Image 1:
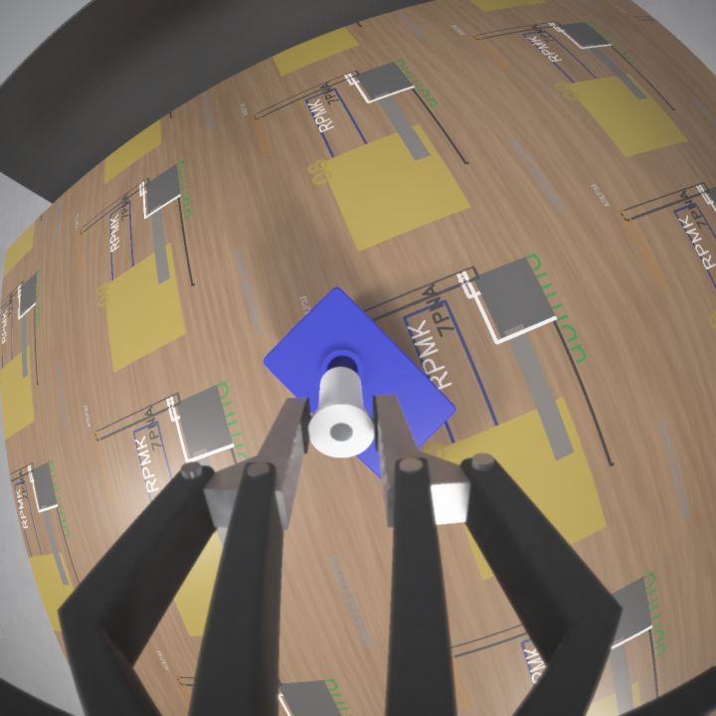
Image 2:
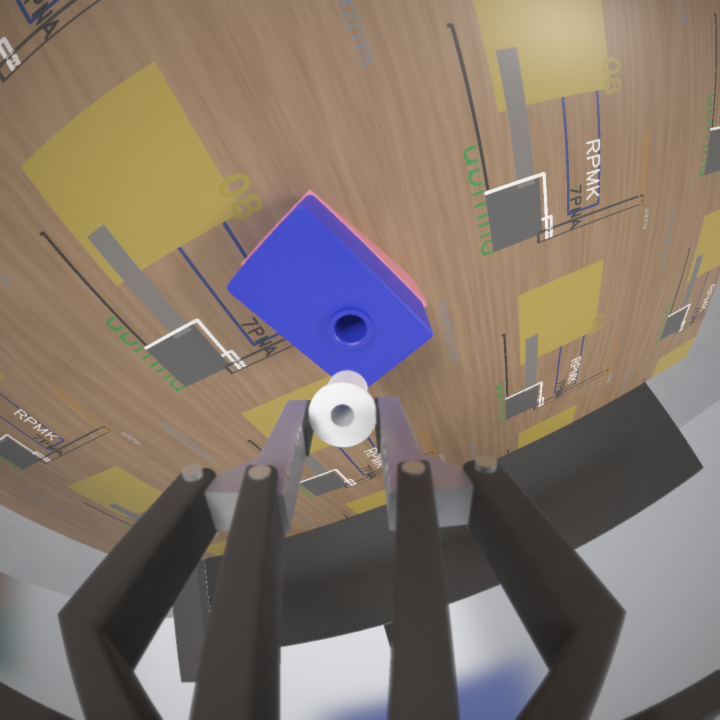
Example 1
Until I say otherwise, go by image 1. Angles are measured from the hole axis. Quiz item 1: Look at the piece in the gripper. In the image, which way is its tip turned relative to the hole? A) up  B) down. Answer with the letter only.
A
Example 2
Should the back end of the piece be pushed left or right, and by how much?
Left, 2°
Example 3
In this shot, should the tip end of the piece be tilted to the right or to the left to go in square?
It should be tilted to the right.
